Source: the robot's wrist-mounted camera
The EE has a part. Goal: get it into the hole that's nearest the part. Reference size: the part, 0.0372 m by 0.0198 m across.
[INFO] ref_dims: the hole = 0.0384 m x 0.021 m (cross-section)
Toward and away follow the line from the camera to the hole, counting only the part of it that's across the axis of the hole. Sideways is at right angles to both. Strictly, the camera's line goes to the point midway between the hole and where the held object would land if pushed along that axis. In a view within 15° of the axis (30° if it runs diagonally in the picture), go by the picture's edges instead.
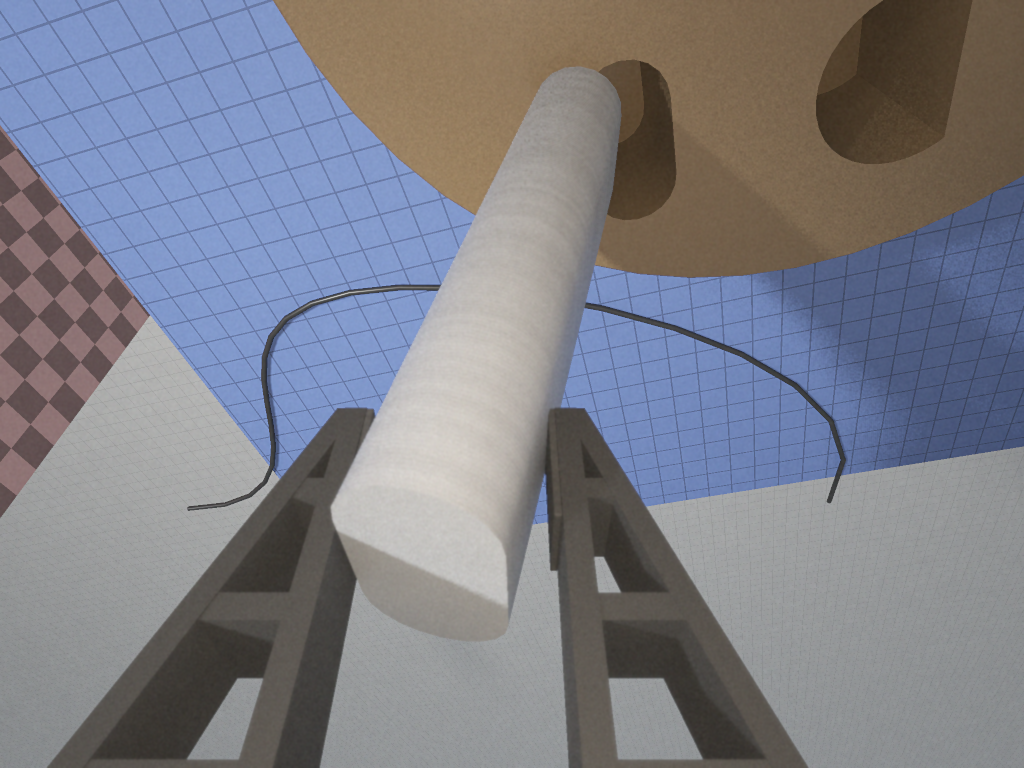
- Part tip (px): (574, 150)
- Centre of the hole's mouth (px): (628, 146)
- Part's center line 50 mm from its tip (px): (529, 279)
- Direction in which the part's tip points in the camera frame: [0.23, -0.71, 0.66]
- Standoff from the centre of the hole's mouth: 3 mm
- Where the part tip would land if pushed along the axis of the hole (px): (573, 144)
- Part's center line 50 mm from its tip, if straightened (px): (595, 261)
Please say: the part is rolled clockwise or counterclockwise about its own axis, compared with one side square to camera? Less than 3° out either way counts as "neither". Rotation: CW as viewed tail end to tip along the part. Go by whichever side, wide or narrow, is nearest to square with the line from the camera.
Counterclockwise
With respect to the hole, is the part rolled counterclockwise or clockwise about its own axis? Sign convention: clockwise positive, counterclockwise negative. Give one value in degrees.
13.9
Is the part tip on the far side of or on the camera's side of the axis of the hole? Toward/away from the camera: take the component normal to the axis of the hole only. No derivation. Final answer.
Camera's side
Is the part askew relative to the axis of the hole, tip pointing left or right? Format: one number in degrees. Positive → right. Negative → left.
14.2
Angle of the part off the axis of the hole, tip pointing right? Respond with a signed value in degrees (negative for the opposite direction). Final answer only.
14.2
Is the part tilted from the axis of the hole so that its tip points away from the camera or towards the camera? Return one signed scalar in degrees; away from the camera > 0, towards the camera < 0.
-0.5
